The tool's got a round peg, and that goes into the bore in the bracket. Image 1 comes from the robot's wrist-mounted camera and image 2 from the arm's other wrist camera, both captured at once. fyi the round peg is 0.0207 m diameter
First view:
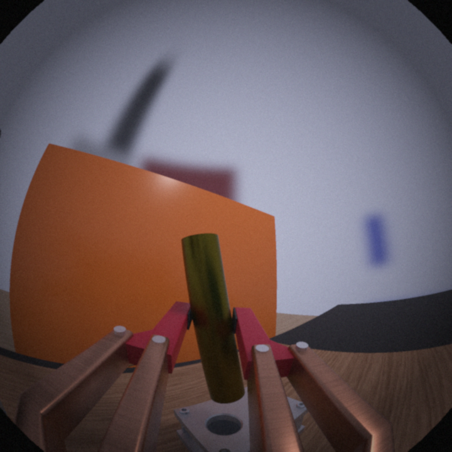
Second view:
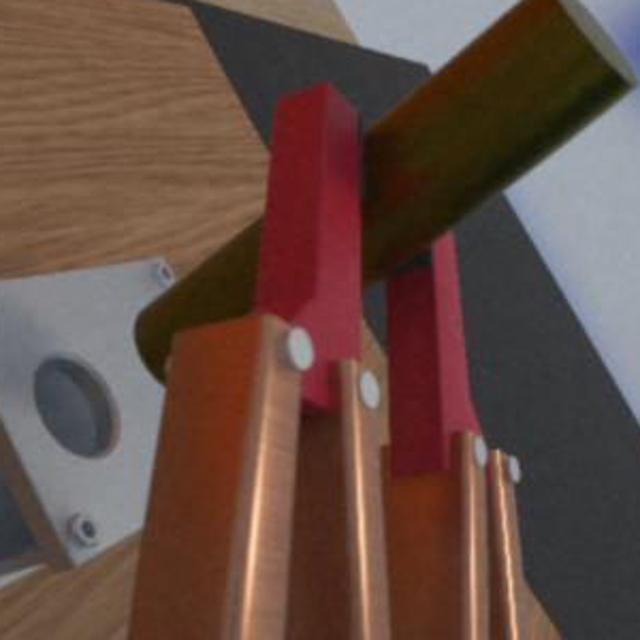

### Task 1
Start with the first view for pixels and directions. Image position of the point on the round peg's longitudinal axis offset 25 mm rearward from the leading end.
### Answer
(220,360)
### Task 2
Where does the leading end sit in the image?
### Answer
(227,393)
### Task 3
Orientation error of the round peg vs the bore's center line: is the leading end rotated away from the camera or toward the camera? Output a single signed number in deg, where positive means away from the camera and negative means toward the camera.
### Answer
2
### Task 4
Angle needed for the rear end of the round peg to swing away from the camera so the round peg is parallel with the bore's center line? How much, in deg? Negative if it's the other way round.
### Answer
2
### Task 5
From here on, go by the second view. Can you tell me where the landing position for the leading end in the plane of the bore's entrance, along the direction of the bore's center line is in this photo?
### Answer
(84,396)
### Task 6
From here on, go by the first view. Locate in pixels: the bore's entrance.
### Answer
(223,423)
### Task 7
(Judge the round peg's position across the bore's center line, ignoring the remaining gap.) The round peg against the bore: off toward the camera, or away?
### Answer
away
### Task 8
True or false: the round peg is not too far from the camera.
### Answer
False
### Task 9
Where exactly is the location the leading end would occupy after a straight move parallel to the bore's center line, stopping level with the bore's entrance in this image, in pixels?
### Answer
(226,421)
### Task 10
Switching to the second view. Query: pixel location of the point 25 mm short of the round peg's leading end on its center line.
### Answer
(265,287)
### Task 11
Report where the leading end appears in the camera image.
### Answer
(178,349)
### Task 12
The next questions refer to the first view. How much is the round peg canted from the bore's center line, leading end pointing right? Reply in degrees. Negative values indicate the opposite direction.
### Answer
10
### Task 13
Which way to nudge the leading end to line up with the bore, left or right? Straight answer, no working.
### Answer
Left
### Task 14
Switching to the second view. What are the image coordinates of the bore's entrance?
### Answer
(78,404)
